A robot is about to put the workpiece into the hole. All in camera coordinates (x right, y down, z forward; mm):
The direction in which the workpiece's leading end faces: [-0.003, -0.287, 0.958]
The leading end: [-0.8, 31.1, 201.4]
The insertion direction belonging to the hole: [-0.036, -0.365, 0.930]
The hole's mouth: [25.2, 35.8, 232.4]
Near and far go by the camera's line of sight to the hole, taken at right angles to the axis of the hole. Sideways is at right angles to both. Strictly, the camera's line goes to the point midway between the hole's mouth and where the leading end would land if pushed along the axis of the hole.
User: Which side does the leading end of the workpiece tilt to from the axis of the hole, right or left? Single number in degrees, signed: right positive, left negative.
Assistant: 1

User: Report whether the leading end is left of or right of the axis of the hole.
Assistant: left

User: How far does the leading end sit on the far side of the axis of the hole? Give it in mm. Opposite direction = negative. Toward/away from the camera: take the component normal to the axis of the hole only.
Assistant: -20.1

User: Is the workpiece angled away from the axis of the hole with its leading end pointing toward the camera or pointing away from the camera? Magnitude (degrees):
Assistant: away, 5°
